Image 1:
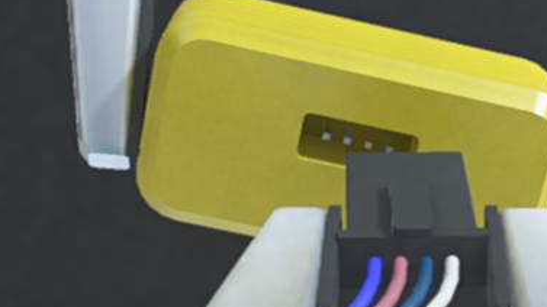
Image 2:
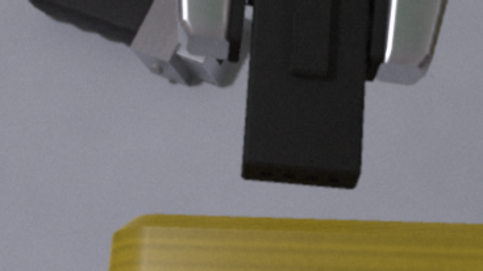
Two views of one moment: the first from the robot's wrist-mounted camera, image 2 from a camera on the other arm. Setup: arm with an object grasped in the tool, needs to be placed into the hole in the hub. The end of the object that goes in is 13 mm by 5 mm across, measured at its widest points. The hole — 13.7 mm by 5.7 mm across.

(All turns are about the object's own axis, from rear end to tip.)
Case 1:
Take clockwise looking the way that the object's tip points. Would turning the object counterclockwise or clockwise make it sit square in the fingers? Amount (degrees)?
0°
